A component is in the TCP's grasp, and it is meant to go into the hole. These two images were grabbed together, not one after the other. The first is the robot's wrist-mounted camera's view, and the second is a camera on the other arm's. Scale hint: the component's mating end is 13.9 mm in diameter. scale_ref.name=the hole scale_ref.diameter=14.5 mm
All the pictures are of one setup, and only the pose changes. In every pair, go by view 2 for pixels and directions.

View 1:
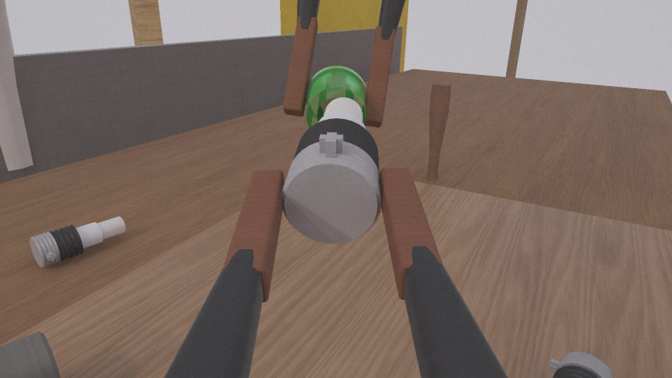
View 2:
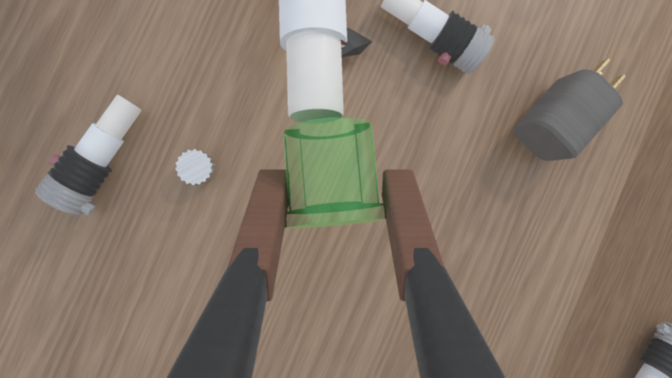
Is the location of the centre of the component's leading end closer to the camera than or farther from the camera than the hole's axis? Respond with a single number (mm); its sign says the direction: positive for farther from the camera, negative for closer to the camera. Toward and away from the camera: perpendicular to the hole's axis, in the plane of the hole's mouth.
-1.8
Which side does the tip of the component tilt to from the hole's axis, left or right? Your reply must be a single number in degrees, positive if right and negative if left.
-3
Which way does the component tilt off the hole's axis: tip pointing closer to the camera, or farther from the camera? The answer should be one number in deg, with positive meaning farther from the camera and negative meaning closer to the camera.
0
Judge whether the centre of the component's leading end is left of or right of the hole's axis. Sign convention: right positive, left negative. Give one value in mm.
-2.6
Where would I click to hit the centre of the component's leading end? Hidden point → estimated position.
(315,116)
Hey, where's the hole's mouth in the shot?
(327,129)
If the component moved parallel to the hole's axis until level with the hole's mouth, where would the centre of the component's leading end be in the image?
(316,128)
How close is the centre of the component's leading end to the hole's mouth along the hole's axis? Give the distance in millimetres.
3.1 mm

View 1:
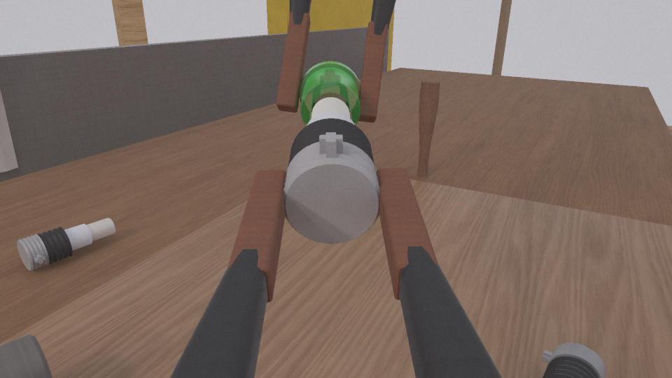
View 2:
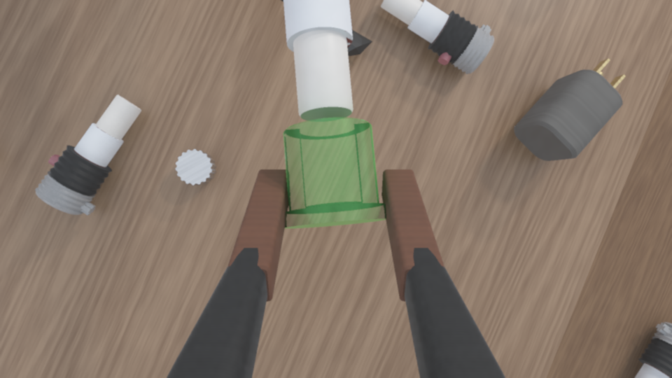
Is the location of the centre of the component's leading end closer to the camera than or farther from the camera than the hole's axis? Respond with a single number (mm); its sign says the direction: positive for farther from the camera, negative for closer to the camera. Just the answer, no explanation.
0.0
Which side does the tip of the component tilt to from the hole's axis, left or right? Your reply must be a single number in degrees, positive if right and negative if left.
0
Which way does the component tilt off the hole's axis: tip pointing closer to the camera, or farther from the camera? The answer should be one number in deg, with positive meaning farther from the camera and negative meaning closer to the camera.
0
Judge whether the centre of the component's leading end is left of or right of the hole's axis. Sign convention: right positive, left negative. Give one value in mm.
0.0
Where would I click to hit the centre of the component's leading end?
(326,114)
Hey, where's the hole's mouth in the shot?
(327,129)
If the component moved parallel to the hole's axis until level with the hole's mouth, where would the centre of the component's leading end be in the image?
(327,129)
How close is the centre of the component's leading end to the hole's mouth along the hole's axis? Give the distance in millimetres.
3.9 mm

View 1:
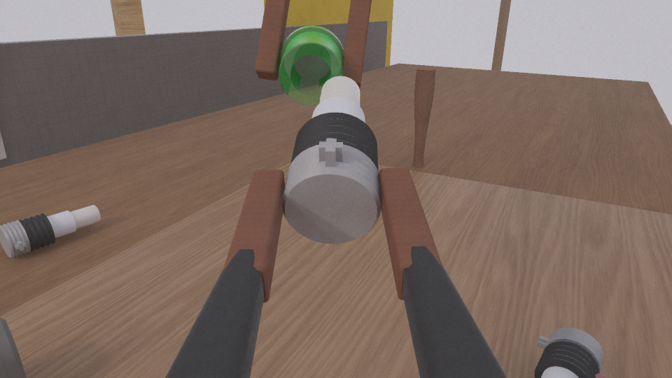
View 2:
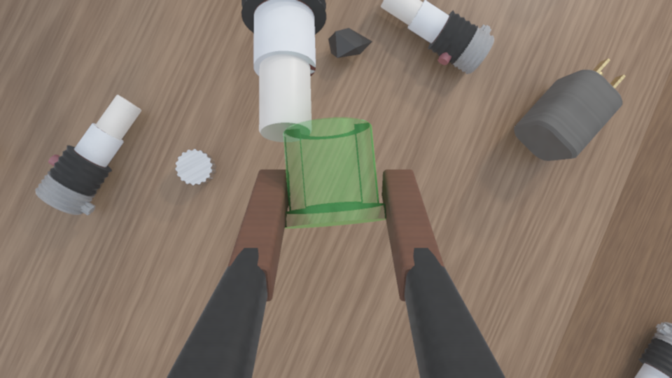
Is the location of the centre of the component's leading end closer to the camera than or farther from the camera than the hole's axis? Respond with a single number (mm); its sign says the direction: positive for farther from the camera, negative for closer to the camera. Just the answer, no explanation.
5.5
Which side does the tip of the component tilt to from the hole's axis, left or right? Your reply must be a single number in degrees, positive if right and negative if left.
-3
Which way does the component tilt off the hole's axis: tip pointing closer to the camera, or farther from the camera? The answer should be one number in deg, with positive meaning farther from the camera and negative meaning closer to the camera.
-9
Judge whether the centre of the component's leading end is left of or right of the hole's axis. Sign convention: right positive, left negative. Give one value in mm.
-10.9
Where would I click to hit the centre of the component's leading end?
(285,132)
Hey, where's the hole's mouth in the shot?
(327,129)
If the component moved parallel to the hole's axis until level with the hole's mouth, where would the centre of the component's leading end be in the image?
(286,137)
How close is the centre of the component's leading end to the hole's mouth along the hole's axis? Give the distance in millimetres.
1.3 mm
